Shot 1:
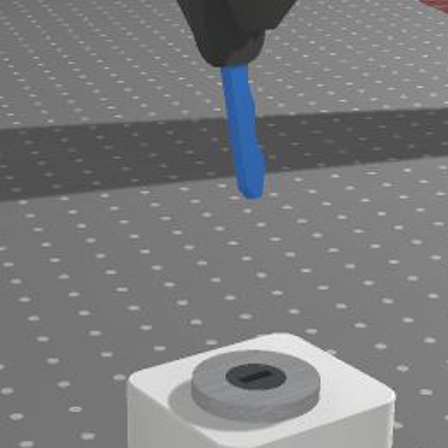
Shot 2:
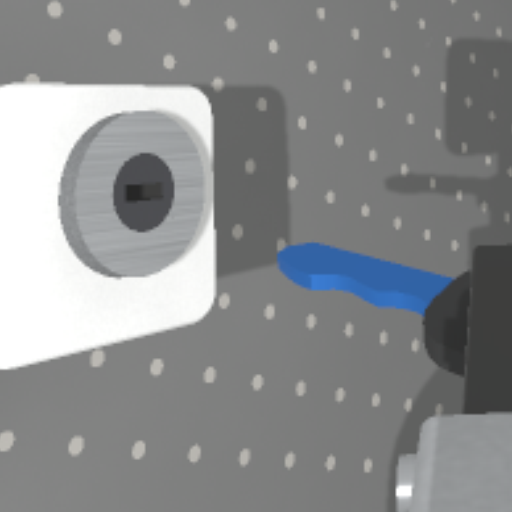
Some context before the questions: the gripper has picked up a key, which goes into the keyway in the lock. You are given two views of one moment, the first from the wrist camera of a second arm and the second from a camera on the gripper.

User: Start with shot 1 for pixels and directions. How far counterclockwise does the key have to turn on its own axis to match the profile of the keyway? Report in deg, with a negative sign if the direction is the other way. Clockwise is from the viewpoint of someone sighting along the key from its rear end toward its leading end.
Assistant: -20

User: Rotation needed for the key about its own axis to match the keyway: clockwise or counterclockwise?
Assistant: clockwise

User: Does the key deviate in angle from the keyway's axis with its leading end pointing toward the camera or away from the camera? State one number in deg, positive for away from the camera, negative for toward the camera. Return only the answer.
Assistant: -10

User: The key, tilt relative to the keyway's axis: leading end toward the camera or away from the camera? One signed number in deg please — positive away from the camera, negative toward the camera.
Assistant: -10

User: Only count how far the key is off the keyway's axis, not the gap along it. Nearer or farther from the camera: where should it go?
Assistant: nearer

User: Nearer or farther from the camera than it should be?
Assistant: farther

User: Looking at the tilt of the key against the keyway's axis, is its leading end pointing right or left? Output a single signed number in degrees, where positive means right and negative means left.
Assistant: 10

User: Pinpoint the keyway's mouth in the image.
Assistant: (255, 376)

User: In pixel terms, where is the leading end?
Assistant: (254, 197)

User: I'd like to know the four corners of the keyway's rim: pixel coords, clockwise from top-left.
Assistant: (237, 379), (266, 370), (274, 374), (244, 383)

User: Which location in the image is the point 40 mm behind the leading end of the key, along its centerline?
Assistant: (228, 17)

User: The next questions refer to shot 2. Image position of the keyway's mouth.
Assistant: (144, 192)

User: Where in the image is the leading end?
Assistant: (282, 257)

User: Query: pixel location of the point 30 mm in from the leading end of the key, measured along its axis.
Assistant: (445, 302)

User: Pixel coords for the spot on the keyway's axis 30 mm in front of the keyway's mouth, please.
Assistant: (269, 182)

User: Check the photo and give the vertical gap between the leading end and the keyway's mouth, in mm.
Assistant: 39 mm

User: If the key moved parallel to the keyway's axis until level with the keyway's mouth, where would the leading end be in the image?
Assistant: (113, 262)

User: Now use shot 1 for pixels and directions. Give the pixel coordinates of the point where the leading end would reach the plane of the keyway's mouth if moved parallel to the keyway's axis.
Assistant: (250, 352)
